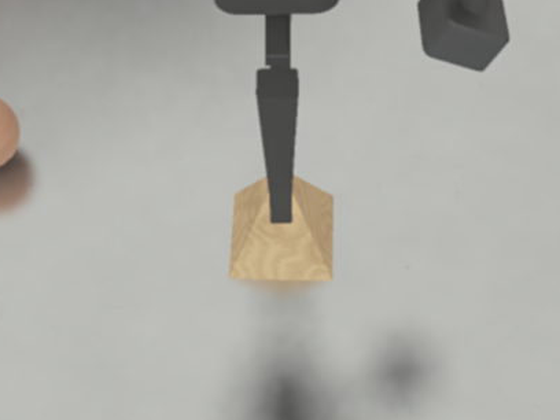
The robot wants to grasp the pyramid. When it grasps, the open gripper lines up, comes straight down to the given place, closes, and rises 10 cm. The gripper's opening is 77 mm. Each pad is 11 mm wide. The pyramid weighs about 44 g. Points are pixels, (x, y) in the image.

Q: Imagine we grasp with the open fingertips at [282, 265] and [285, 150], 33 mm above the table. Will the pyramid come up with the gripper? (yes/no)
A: yes
